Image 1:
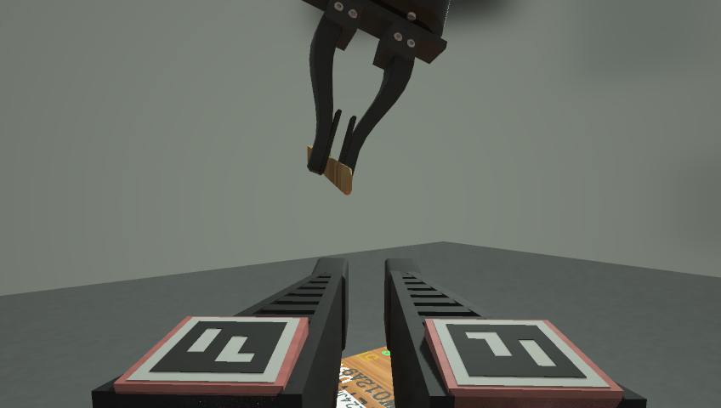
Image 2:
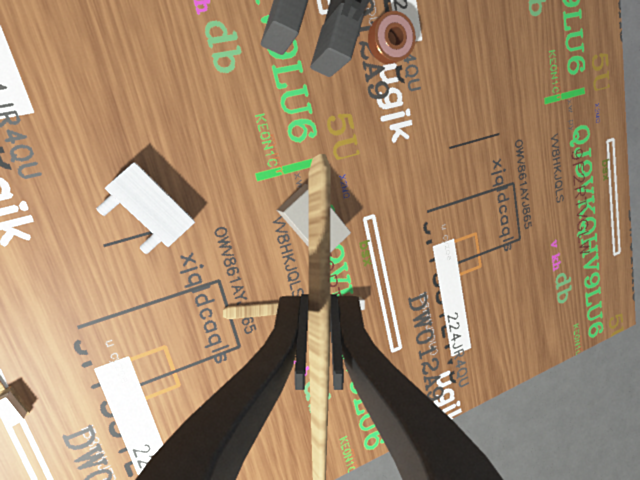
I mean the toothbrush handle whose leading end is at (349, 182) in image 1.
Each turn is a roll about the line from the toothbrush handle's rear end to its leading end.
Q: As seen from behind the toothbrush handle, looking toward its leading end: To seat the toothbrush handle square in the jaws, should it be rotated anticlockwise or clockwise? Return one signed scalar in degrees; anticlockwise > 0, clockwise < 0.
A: +21
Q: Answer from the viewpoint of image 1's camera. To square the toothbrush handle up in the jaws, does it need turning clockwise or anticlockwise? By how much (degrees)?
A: 21° clockwise
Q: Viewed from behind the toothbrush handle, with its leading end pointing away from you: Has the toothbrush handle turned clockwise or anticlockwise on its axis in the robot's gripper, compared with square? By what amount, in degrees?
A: 21° clockwise
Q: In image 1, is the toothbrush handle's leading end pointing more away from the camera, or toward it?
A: toward
